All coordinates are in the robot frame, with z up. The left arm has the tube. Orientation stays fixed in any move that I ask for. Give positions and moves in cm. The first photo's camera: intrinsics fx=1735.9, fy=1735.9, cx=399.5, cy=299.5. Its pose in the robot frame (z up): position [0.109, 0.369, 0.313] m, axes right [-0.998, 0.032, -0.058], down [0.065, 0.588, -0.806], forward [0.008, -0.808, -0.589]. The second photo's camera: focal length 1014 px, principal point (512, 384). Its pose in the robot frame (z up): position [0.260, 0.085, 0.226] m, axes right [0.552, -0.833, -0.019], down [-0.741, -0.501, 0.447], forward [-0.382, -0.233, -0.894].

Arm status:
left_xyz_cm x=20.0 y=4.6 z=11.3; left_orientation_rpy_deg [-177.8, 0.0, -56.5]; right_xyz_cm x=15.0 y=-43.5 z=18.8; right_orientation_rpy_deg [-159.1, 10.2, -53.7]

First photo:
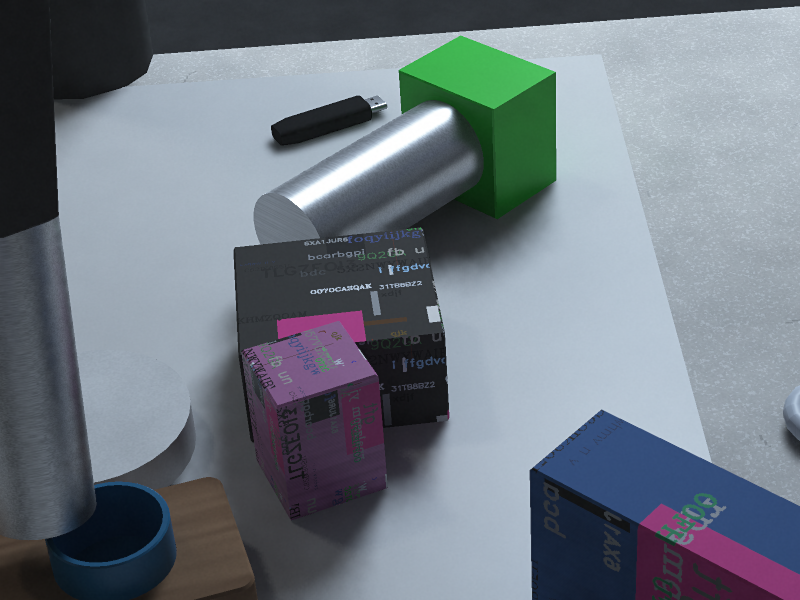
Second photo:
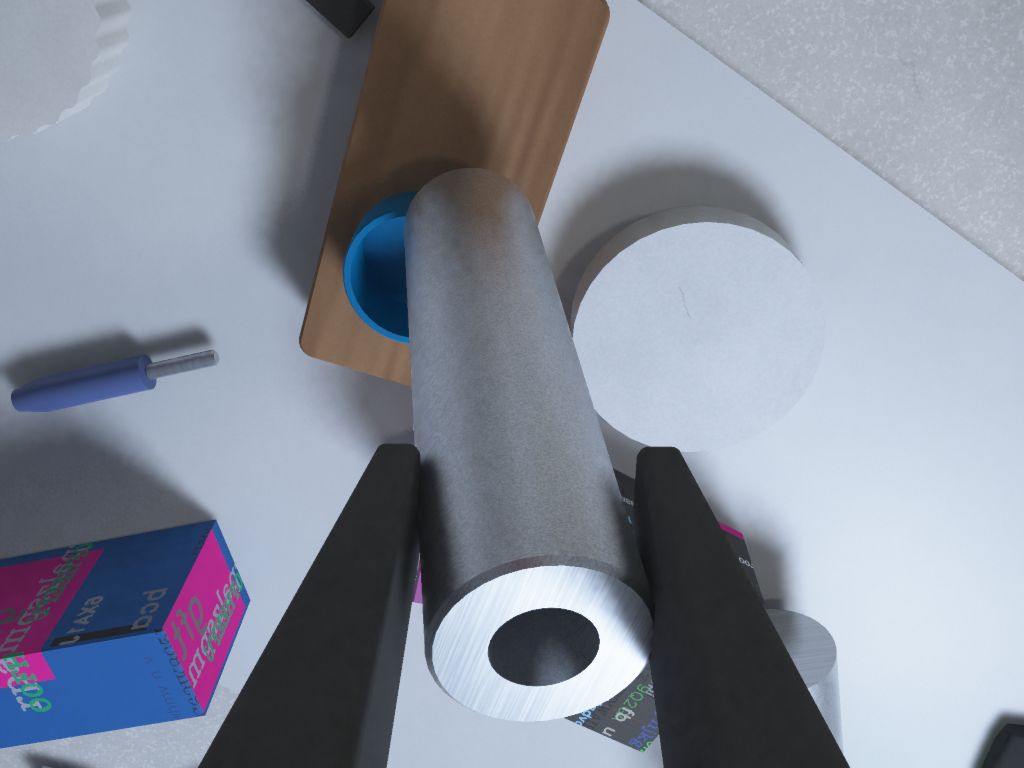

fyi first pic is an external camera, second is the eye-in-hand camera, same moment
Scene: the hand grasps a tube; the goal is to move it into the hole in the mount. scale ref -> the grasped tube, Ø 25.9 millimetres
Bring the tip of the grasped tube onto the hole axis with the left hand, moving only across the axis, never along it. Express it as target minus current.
x=-1.6 y=0.3 z=0.0
